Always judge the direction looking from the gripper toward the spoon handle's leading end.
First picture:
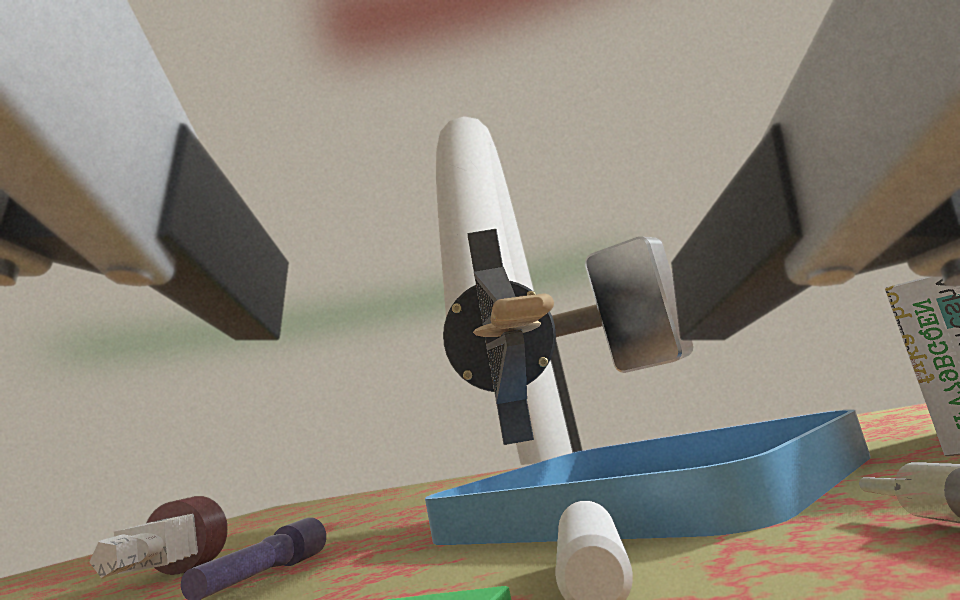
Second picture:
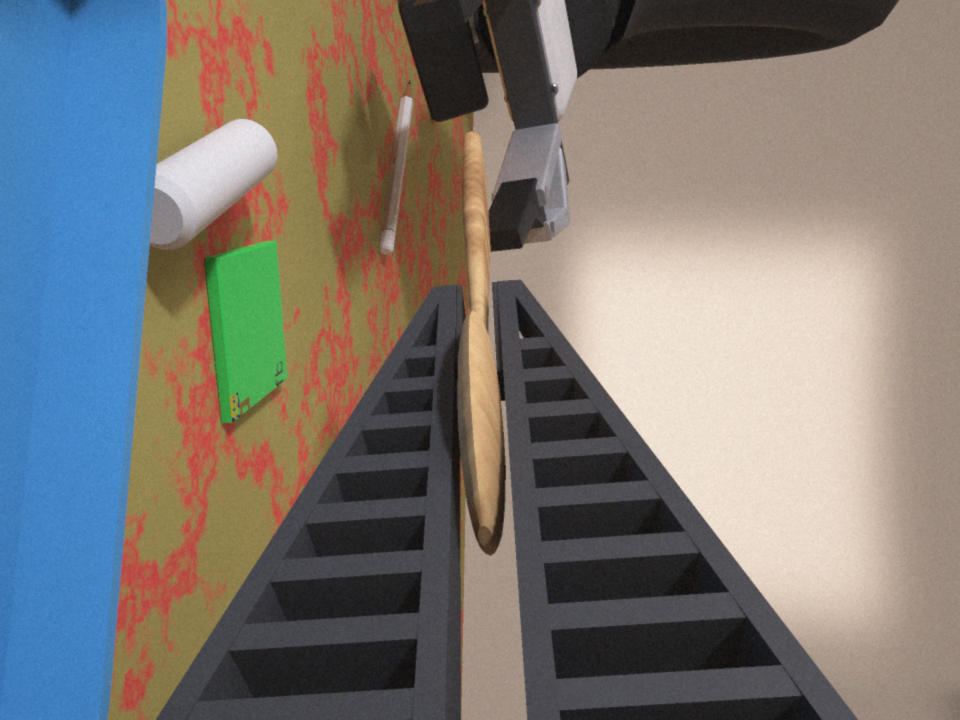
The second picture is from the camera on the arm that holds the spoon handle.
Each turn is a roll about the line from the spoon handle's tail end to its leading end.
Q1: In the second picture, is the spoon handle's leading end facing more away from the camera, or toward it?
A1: away
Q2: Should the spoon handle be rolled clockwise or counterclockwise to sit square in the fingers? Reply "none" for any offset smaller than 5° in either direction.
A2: none
